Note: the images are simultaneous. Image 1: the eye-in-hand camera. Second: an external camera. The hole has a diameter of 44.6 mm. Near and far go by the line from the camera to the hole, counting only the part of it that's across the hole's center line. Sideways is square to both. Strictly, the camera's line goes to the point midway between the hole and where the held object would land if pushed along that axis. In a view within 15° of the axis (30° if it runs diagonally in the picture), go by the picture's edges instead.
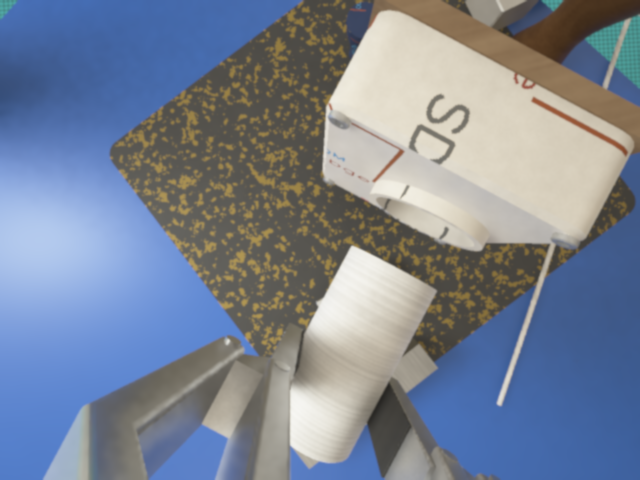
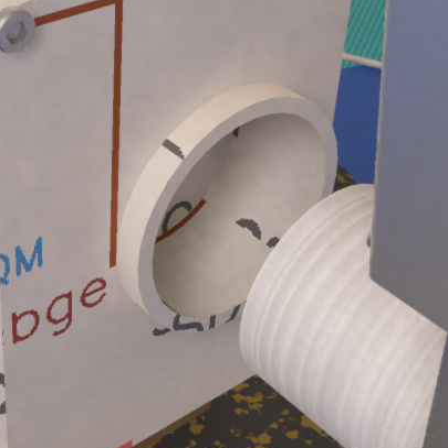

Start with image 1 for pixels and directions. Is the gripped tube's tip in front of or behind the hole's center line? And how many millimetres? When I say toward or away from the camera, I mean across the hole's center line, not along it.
1.1 mm in front

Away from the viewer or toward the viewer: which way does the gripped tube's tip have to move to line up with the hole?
away

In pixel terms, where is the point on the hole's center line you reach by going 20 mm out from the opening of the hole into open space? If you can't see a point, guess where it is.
x=400, y=264

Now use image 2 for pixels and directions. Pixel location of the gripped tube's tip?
x=322, y=282

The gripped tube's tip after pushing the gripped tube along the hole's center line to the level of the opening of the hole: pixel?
x=235, y=219

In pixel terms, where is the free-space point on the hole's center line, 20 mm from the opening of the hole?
x=318, y=271

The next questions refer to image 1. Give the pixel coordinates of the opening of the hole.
x=422, y=222

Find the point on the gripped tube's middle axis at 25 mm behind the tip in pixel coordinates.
x=365, y=319

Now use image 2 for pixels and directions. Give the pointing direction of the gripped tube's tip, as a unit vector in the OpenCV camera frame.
[-0.65, -0.45, 0.61]

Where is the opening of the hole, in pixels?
x=243, y=218

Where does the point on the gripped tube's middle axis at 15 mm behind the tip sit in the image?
x=386, y=328

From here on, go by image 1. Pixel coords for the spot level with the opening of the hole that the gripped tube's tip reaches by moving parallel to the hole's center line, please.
x=418, y=220

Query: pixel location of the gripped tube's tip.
x=392, y=267
